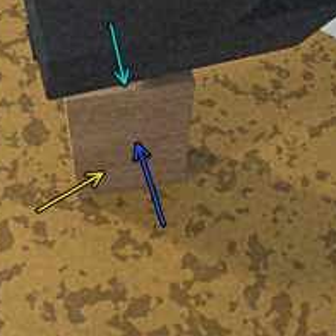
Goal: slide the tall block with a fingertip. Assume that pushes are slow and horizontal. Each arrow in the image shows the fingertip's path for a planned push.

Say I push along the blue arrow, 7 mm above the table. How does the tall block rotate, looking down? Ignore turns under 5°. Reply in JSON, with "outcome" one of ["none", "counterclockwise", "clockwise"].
{"outcome": "counterclockwise"}
